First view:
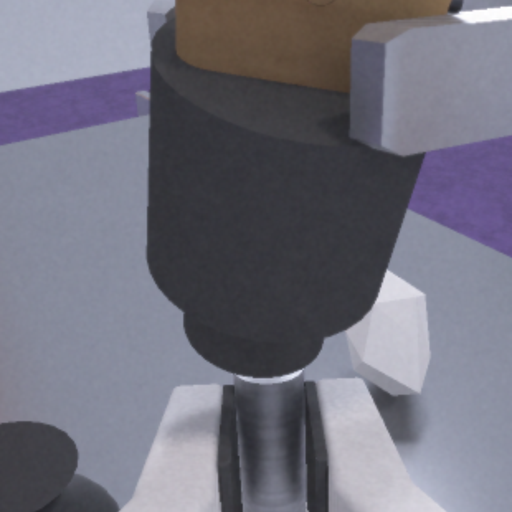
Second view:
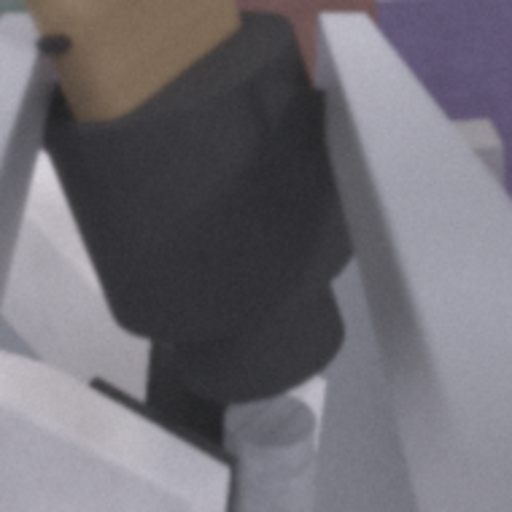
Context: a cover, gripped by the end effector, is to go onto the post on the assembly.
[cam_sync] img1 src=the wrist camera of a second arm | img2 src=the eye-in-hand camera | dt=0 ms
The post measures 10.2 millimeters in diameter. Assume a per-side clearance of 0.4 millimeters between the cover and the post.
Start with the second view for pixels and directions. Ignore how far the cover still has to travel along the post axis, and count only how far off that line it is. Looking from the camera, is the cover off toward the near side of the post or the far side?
Far side
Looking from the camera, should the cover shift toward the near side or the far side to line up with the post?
Near side
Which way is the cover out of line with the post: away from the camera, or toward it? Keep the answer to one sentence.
It is out of line away from the camera.
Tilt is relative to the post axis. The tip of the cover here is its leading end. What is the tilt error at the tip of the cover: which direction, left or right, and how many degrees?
Right, 19°
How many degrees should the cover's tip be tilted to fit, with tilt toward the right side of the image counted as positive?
-19°
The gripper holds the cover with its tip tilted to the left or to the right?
The tip is tilted to the right.
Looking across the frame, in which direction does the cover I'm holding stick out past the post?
To the left.
